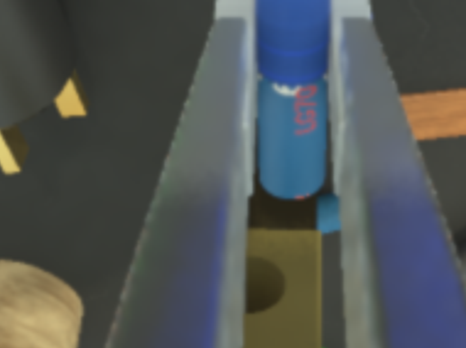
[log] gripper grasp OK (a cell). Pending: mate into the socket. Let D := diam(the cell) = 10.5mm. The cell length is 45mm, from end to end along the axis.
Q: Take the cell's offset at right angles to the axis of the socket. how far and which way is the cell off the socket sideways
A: 7.5 mm right
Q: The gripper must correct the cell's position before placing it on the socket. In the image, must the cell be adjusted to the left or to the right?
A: To the left
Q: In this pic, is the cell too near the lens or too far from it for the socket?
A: Too far
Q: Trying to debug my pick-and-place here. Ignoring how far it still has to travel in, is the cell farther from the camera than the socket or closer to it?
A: Farther
